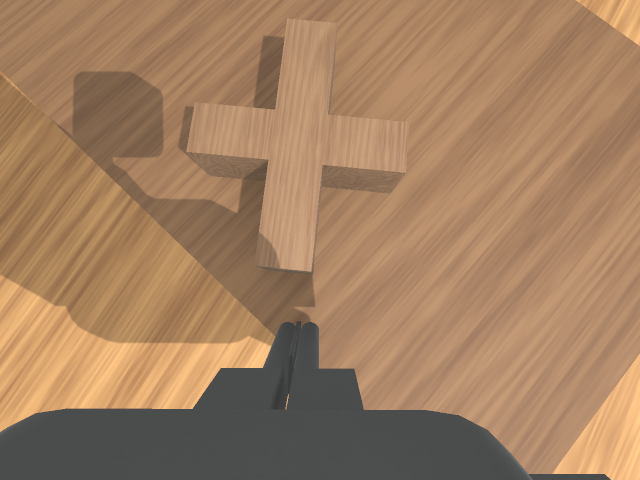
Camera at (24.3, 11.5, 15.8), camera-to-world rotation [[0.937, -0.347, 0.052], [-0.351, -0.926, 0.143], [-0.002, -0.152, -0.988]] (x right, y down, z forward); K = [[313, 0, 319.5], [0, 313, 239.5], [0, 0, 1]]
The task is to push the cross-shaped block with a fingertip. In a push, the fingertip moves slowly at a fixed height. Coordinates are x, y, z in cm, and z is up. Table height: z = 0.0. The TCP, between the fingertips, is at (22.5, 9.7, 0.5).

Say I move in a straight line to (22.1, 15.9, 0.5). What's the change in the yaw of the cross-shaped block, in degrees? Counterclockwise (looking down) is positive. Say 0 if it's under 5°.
-18

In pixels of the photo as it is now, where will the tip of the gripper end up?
(249, 221)

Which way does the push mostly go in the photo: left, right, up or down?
up

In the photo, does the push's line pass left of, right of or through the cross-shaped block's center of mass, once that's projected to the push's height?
Left of it

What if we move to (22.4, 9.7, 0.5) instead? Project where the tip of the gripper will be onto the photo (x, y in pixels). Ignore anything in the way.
(297, 339)

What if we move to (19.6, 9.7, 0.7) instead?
(239, 362)

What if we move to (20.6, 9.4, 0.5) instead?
(262, 360)
